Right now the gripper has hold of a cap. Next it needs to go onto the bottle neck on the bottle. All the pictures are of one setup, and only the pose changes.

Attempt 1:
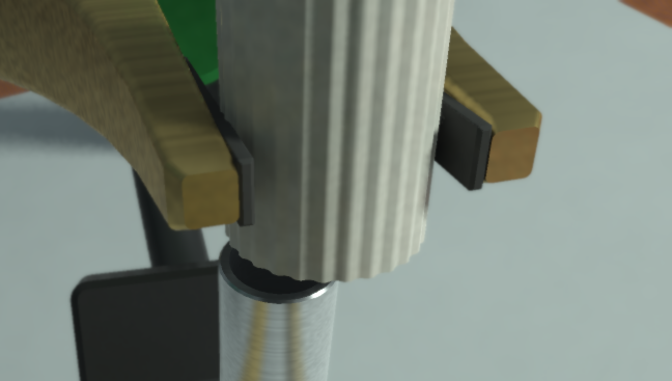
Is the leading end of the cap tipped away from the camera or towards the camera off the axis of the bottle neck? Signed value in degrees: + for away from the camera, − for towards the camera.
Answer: -6
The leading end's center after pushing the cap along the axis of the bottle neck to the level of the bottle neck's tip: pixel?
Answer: [320, 256]

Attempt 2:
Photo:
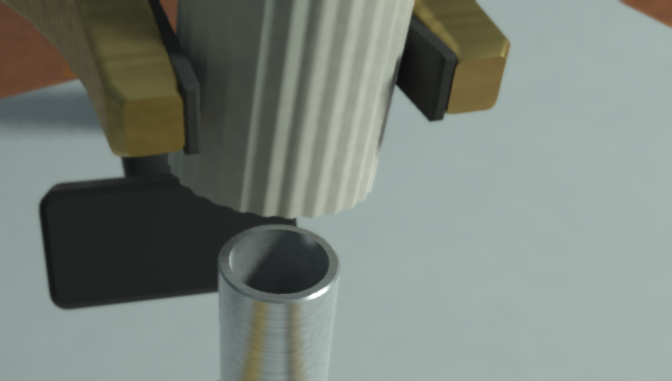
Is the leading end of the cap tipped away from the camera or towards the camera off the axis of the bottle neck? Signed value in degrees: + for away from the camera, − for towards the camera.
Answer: -7
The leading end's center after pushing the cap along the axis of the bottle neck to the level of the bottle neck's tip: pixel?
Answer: [267, 247]

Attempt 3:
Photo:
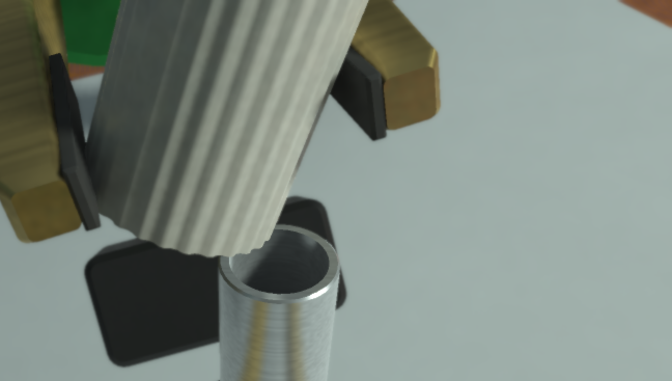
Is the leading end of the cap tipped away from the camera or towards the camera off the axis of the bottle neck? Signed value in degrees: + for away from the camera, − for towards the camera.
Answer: -8
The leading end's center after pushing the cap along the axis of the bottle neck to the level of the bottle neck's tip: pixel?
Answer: [181, 251]

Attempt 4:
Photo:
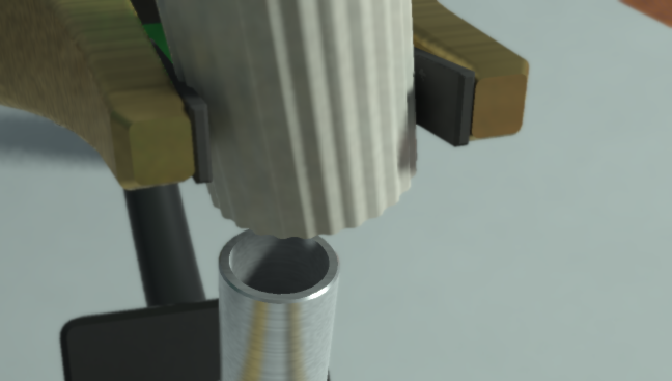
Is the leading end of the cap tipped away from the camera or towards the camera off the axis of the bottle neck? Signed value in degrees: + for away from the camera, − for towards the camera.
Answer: 4
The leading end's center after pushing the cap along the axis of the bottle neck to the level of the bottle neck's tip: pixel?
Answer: [303, 255]

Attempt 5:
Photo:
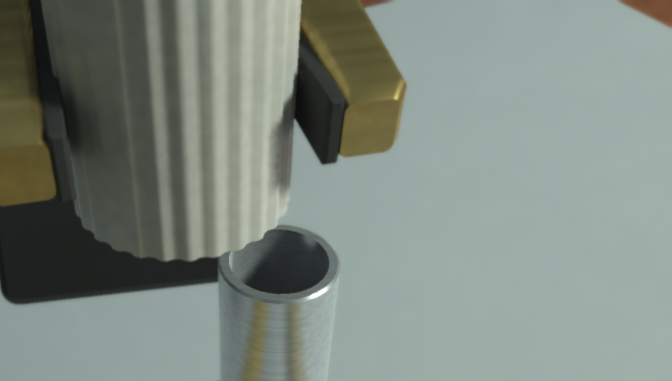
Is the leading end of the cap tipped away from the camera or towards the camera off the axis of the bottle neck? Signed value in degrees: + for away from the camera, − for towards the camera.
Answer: 0
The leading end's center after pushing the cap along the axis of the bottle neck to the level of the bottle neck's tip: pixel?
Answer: [186, 272]

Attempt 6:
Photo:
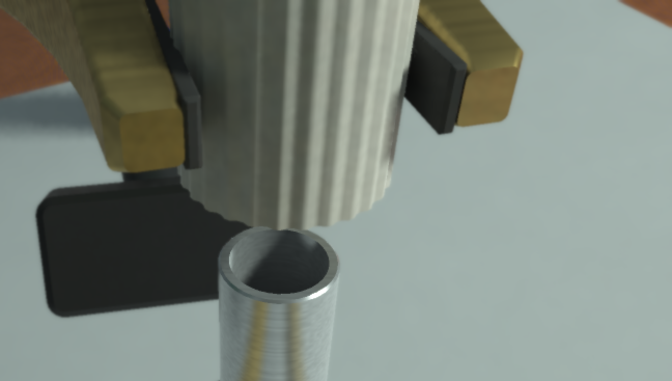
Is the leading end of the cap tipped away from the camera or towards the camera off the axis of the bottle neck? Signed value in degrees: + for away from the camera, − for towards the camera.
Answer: 0
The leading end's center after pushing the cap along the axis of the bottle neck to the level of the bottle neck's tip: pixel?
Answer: [279, 260]

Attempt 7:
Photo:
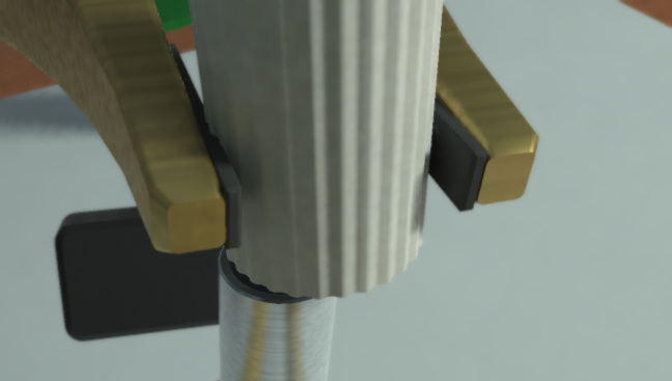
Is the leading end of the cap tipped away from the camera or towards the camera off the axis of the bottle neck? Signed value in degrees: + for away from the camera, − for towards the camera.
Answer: 2
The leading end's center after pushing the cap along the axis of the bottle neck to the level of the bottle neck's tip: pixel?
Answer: [318, 259]

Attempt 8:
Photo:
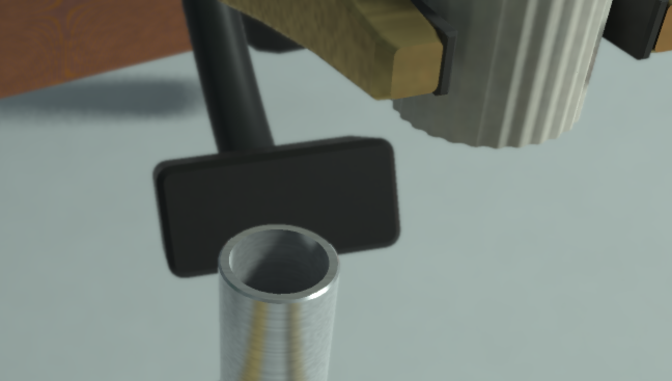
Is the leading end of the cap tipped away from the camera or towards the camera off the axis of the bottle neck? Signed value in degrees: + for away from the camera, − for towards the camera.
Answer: 1
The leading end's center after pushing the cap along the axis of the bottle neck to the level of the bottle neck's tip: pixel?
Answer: [462, 182]
